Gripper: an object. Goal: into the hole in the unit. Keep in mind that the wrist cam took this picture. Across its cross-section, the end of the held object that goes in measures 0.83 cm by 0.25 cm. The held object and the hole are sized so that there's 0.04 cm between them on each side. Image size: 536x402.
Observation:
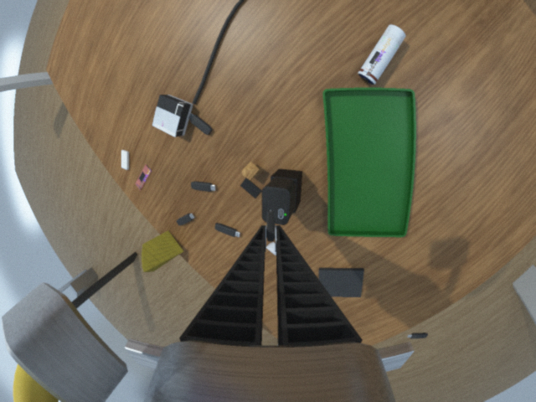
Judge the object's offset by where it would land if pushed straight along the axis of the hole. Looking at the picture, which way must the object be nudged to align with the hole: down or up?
Down

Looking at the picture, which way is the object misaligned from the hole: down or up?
Up

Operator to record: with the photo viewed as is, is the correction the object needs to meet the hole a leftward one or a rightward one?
Rightward

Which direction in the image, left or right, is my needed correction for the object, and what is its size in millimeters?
Right, 7.0 mm

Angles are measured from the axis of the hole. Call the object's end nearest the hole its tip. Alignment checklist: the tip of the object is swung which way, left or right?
left

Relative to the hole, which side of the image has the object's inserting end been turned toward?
Left

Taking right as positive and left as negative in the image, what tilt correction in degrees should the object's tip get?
17.0°
